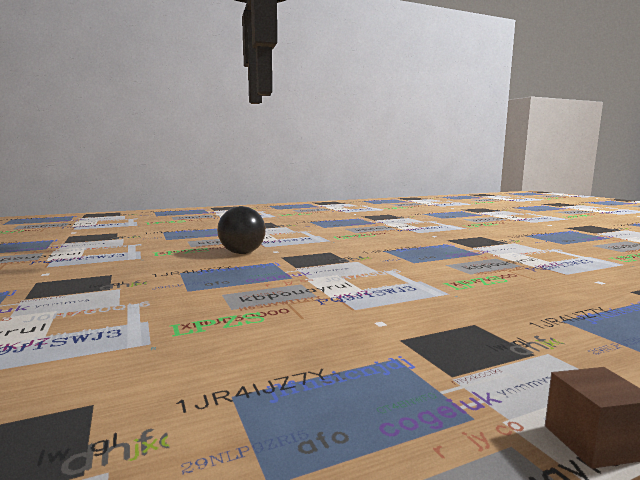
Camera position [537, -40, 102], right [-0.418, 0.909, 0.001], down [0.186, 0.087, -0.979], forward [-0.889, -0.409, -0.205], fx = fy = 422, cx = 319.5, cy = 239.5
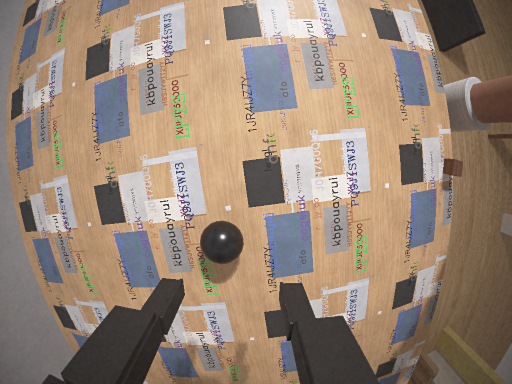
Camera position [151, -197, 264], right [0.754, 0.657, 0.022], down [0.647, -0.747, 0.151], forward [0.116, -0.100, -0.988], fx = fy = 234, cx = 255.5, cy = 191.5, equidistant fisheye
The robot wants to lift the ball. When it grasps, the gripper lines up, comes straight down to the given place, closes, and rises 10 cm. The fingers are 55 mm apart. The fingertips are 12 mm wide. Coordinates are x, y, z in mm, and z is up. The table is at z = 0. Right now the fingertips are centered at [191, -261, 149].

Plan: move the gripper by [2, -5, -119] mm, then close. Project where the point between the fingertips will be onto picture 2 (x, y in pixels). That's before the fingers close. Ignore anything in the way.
[238, 232]

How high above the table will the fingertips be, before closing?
30 mm

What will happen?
A finger hits the ball on the way in.
